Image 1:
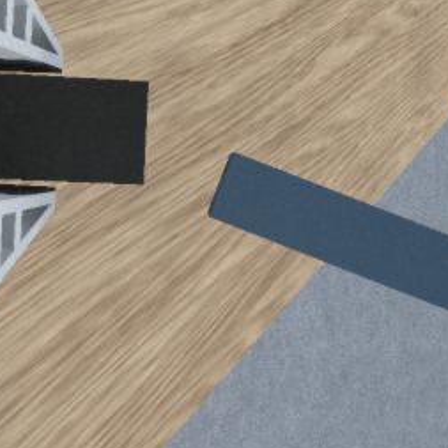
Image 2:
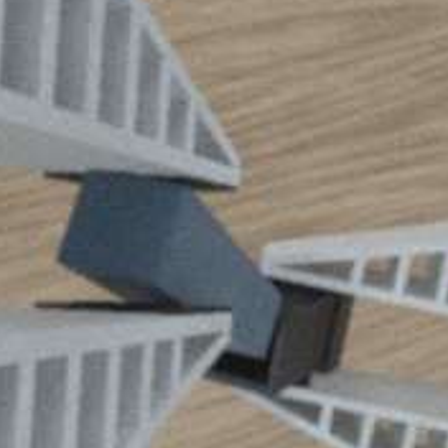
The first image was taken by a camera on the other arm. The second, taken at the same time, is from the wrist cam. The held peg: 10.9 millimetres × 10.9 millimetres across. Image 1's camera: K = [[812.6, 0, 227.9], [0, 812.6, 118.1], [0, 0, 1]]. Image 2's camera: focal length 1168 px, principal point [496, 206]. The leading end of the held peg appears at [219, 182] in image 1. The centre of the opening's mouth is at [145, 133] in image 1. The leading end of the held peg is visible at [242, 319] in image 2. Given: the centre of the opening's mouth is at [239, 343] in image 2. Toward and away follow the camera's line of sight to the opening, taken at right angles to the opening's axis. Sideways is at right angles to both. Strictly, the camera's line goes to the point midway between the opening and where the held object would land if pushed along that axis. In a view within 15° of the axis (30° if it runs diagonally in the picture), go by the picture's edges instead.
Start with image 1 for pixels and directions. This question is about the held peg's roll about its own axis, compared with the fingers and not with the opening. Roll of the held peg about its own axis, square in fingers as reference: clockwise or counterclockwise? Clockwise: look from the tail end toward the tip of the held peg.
clockwise

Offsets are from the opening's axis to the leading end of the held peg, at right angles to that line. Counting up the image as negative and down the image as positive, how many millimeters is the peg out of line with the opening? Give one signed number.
+7.5 mm

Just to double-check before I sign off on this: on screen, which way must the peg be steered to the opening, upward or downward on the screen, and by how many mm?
Upward, 7.5 mm

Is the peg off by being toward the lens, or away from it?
Toward the lens, 3.8 mm.

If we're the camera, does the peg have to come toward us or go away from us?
away from us

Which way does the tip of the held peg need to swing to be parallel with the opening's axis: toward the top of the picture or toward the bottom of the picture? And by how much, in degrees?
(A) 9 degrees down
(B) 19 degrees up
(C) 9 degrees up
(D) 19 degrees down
D

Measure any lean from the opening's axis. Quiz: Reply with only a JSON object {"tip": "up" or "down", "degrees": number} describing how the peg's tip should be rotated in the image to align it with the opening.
{"tip": "down", "degrees": 19}

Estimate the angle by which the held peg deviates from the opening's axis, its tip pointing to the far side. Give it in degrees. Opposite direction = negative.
8

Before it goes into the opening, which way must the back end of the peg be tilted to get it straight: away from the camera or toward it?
The back end must be tilted 8° away from the camera.
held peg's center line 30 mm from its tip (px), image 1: [392, 249]
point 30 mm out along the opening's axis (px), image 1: [321, 141]
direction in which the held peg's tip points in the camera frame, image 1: [-0.93, -0.36, 0.04]
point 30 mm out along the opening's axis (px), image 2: [166, 377]
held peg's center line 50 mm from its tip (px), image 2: [181, 271]
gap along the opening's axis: 12.3 mm
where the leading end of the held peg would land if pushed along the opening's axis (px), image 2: [268, 309]
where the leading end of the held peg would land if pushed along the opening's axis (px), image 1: [143, 179]
